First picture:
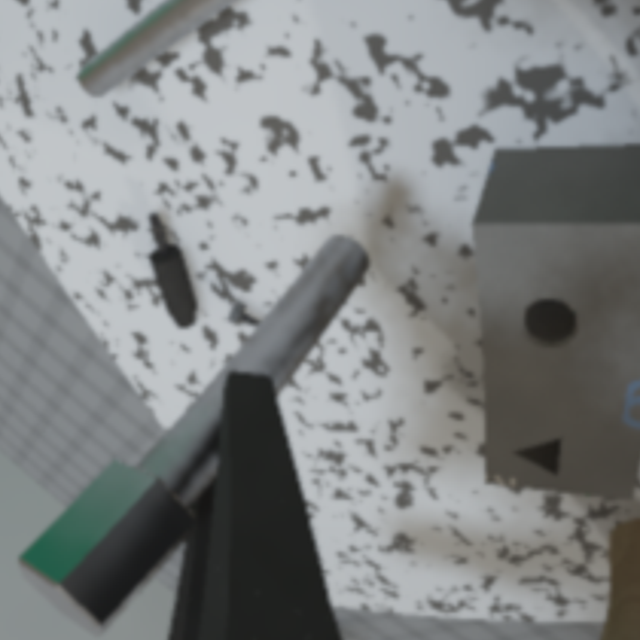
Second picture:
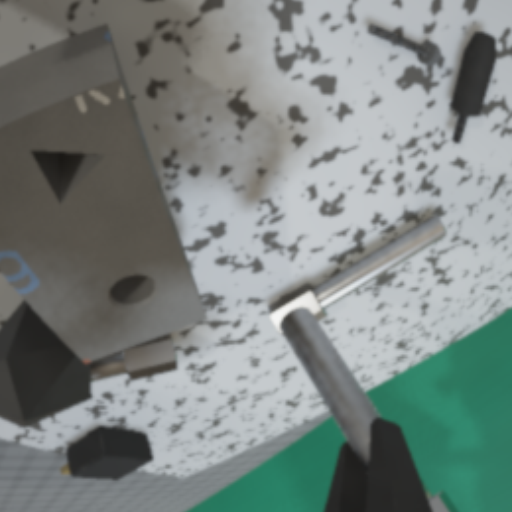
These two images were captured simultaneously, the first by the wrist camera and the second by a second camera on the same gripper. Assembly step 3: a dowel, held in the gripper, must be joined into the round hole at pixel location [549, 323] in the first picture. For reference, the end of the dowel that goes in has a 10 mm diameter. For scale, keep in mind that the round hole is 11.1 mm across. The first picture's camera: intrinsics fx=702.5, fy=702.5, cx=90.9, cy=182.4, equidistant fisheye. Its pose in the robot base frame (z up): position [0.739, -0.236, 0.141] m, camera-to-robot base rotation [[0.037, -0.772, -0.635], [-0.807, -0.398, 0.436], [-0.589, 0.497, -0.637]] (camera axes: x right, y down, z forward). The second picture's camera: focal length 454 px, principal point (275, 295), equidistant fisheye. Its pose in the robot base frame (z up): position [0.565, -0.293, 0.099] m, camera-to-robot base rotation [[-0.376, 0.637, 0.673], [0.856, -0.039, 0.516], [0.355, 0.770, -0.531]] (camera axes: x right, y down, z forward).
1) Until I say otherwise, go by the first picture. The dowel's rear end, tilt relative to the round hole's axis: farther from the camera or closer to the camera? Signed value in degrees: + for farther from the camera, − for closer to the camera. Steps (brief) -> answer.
Tip at (348, 253)
50 mm back along its center line: (195, 449)
If it were straight, that would be at (222, 452)
The difference has a component of 11.8 px farther from the camera
At about 3.69 px/mm, that's 11.8 / 3.69 = 3.2 mm
Its rear end leans asin(3.2 / 50) = 4° that way, so its tip points closer to the camera
Answer: 4

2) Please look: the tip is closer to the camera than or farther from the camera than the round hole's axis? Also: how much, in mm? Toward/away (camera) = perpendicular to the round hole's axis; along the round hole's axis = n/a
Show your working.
The first picture: tip at (348, 253), round hole at (549, 323)
The second picture: tip at (293, 316), round hole at (133, 292)
Let g be the gap along the axis, d the offset away from the first picture's camera, and s the offset to the right in the first picture
s ≈ -42.3 mm
In the first picture it looks -6.2 mm out along the axis: 0.65 g + 0.74 d + 0.17 s = -6.2
In the second picture it looks 16.0 mm out along the axis: 0.79 g - 0.61 d - 0.11 s = 16.0
Solving: g = 9.2 mm, d = -6.7 mm
Answer: Closer, 6.7 mm

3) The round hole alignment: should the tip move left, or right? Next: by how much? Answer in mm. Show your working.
Tip at (348, 253), round hole at (549, 323)
Gap along the axis ≈ 9.3 mm
Pushed straight in, it lands at (363, 226)
Its miss has a component of 208.9 px left
Scale that way ≈ 4.94 px/mm
Offset = 208.9 / 4.94 = 42.3 mm
Answer: Right, 42.3 mm

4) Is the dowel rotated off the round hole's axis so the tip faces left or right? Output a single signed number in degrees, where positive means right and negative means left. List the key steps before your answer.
Tip at (348, 253)
50 mm back along its center line: (195, 449)
If it were straight, that would be at (222, 452)
The difference has a component of 30.1 px left
At about 6.65 px/mm, that's 30.1 / 6.65 = 4.5 mm
Its rear end leans asin(4.5 / 50) = 5° that way, so its tip points right
Answer: 5
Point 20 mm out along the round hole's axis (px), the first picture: (533, 397)
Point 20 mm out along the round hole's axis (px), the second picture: (150, 362)
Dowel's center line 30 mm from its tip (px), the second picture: (350, 406)
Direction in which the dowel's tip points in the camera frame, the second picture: [-0.45, -0.71, 0.54]
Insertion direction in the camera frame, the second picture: [-0.36, -0.77, 0.53]
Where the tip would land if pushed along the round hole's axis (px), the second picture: (280, 290)

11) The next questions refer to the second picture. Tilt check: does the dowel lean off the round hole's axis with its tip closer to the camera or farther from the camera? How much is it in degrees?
Farther, 1 degree
